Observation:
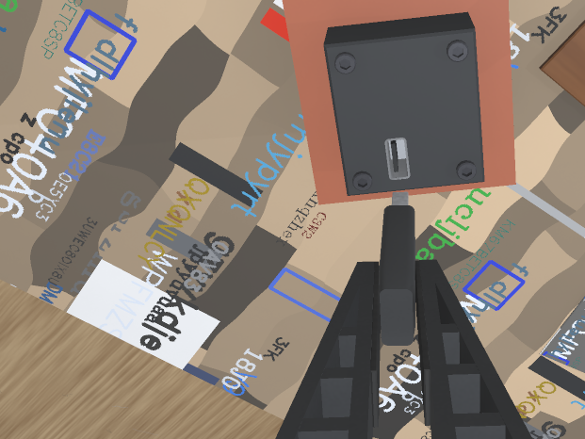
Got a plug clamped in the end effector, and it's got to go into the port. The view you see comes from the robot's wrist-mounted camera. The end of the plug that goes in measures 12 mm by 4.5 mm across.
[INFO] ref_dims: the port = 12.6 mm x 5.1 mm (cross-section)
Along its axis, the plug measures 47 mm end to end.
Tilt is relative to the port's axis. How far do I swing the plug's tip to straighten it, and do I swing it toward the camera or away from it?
2°, toward the camera
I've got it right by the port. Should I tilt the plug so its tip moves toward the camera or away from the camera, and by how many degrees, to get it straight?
Tip toward the camera, 2°
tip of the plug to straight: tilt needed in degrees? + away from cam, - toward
-2°
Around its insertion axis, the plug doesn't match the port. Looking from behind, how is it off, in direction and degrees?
Clockwise by 5°
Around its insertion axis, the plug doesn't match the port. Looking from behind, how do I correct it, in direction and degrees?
Counter-clockwise by 5°
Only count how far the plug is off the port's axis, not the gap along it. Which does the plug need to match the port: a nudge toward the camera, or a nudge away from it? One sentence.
It needs a nudge toward the camera.
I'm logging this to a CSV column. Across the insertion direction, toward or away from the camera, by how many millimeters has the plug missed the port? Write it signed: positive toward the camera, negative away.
-9
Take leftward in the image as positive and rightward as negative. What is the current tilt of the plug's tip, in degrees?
-2°
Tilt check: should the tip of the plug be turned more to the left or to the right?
left
